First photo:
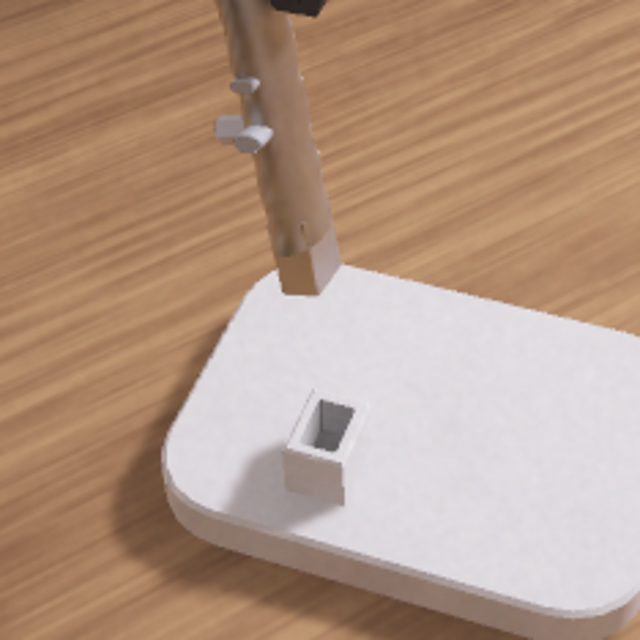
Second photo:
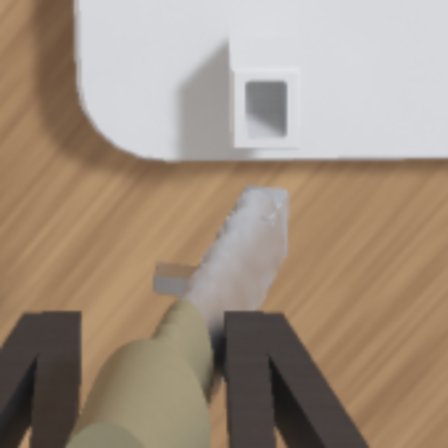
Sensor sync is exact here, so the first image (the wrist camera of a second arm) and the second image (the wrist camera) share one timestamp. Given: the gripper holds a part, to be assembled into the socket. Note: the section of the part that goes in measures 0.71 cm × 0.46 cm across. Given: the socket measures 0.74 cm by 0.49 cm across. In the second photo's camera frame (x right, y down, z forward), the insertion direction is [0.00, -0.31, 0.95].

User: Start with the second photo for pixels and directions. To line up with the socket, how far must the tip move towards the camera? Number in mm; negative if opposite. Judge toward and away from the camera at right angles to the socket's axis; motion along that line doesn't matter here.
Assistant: -0.7
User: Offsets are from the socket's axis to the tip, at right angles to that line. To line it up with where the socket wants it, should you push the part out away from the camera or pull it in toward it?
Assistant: Push out
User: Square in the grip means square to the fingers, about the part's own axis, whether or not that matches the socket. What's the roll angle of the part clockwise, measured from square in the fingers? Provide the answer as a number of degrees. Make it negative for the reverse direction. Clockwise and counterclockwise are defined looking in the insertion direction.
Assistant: 1
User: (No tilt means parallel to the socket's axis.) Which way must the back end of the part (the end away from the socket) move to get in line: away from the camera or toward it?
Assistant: Away from the camera
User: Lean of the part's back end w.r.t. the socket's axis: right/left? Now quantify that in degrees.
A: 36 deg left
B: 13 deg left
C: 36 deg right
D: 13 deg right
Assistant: B
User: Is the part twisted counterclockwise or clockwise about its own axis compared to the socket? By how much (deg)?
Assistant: 1 deg clockwise
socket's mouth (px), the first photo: [327, 425]
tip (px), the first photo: [312, 279]
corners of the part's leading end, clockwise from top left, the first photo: [306, 262], [343, 264], [319, 297], [281, 295]
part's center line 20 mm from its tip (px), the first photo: [276, 115]
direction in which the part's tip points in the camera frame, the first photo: [0.17, 0.84, 0.51]
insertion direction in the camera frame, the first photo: [0.01, 0.69, 0.73]
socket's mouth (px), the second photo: [265, 110]
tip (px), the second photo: [266, 219]
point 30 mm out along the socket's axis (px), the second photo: [282, 254]
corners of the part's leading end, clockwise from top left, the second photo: [245, 184], [289, 188], [287, 255], [243, 250]
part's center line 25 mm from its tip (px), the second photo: [214, 314]
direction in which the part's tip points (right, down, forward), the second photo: [0.24, -0.11, 0.96]
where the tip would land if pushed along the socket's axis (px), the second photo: [254, 105]
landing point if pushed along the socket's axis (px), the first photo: [319, 419]
